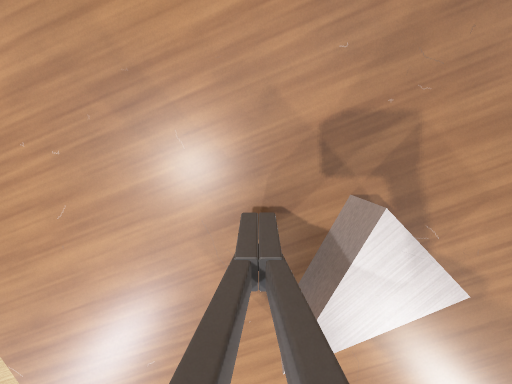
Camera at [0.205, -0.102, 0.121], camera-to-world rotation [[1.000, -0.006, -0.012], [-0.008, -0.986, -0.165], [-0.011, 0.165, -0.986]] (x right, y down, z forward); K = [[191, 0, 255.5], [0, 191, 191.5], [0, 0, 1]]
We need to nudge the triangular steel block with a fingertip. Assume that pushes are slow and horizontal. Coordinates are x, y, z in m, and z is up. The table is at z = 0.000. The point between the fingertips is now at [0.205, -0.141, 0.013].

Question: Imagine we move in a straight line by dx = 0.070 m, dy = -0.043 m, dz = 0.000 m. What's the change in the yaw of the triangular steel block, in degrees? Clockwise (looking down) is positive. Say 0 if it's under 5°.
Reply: -38
